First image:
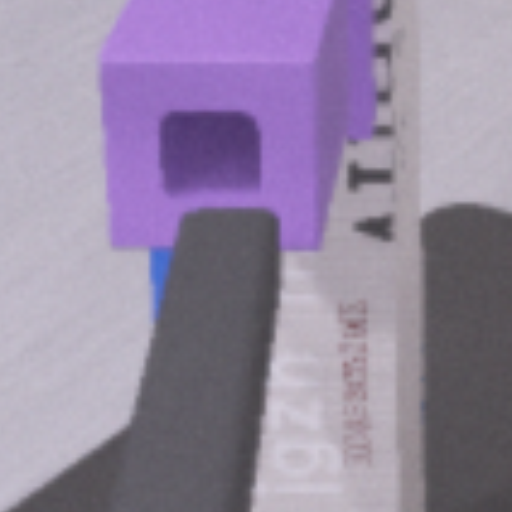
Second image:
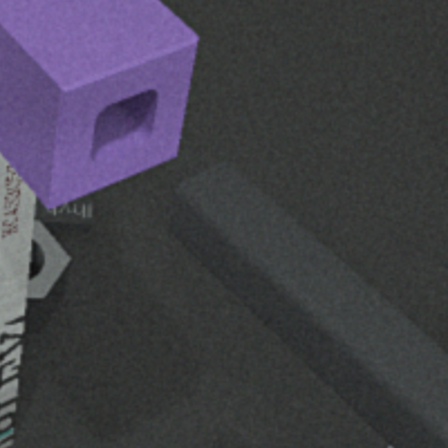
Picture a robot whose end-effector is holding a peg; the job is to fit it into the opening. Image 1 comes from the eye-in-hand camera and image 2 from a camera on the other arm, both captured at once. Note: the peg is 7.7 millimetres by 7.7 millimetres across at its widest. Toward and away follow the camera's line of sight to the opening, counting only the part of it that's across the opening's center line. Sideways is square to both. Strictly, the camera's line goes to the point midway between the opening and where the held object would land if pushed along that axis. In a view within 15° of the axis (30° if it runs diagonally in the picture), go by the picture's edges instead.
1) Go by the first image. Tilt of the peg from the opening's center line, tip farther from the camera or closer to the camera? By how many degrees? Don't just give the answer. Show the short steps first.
Tip at (231, 251)
30 mm back along its center line: (187, 483)
If it were straight, that would be at (158, 484)
The difference has a component of 8.7 px closer to the camera
At about 13.55 px/mm, that's 8.7 / 13.55 = 0.6 mm
Its tail end leans asin(0.6 / 30) = 1° that way, so its tip points farther from the camera
So: 1° farther

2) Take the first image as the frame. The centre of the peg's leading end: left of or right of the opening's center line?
right

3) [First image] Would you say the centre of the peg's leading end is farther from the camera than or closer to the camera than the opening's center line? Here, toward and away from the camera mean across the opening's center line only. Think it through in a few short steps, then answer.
The first image: tip at (231, 251), opening at (210, 156)
The second image: tip at (197, 195), opening at (124, 126)
Let g be the gap along the axis, d the offset away from the first image's camera, and s the offset to the right in the first image
s ≈ 4.0 mm
In the first image it looks 6.3 mm out along the axis: 0.46 g + 0.89 d - 0.02 s = 6.3
In the second image it looks 10.4 mm out along the axis: 0.83 g + 0.32 d + 0.46 s = 10.4
Solving: g = 9.4 mm, d = 2.3 mm
So: farther

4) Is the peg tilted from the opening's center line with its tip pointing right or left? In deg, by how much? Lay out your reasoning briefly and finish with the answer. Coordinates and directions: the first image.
Tip at (231, 251)
30 mm back along its center line: (187, 483)
If it were straight, that would be at (158, 484)
The difference has a component of 27.5 px right
At about 15.99 px/mm, that's 27.5 / 15.99 = 1.7 mm
Its tail end leans asin(1.7 / 30) = 3° that way, so its tip points left
So: 3° left

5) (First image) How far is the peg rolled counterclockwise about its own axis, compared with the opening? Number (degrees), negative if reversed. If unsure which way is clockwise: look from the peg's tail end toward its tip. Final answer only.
1

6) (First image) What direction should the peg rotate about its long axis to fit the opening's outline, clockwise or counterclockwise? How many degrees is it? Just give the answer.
1° clockwise
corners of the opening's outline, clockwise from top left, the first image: (157, 110), (258, 111), (262, 202), (162, 201)
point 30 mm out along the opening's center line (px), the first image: (137, 355)
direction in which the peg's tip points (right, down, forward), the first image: [-0.06, -0.32, 0.95]
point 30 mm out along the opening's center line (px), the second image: (314, 322)
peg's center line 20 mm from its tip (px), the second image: (336, 323)
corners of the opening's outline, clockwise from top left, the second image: (96, 109), (160, 85), (150, 141), (89, 166)
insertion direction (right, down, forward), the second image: [-0.52, -0.56, 0.64]
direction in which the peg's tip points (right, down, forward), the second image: [-0.57, -0.54, 0.62]
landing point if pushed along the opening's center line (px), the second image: (143, 140)
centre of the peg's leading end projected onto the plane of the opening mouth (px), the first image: (249, 194)
